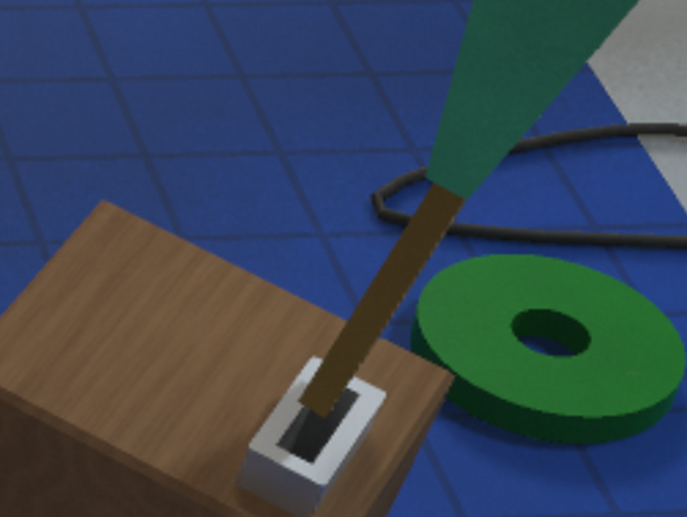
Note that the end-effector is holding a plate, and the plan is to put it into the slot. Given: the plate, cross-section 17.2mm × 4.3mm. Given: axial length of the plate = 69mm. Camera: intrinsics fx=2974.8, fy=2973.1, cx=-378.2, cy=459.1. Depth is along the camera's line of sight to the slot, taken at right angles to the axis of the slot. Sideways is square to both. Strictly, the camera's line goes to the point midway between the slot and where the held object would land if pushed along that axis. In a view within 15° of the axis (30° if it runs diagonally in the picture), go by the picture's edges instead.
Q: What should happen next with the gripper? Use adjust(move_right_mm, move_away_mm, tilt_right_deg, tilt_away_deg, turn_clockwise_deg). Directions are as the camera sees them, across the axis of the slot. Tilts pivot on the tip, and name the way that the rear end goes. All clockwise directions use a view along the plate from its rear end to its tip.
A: adjust(0.5, -1.6, -6, 1, 0)
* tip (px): [333, 378]
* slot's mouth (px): [318, 419]
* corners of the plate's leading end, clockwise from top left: [342, 337], [368, 354], [324, 419], [296, 402]
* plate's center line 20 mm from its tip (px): [396, 277]
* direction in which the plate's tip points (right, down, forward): [-0.25, 0.65, 0.72]
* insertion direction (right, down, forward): [-0.16, 0.71, 0.69]
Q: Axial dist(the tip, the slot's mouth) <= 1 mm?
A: no
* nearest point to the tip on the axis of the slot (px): [333, 385]
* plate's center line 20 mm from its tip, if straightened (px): [382, 268]
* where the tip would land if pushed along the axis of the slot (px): [318, 411]
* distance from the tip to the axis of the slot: 1.6 mm
